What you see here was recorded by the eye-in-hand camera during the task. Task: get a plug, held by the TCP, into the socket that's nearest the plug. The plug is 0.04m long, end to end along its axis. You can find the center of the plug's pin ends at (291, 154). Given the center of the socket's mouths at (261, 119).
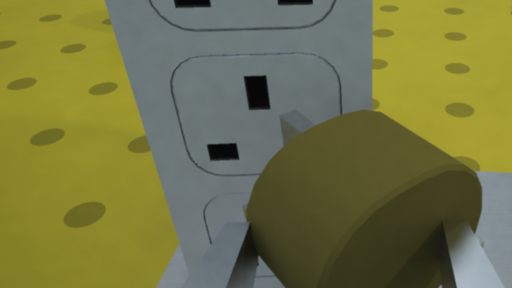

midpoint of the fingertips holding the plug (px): (347, 237)
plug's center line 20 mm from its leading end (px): (343, 198)
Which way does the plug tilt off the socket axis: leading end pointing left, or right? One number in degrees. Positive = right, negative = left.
-33
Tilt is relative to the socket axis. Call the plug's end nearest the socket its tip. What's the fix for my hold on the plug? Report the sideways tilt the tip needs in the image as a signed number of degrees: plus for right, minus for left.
33°
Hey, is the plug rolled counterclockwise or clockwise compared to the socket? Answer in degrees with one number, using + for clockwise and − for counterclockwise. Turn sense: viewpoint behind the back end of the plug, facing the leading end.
-1
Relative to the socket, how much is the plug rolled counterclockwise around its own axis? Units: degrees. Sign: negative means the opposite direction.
1
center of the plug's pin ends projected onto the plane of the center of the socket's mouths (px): (294, 121)
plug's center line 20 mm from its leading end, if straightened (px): (286, 212)
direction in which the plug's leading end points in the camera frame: [-0.62, -0.46, 0.64]
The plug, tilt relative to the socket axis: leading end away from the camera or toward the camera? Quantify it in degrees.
8° away
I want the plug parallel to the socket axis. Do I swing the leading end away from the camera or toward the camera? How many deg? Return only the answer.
8° toward
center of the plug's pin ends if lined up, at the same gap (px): (254, 152)
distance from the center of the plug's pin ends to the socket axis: 8.3 mm
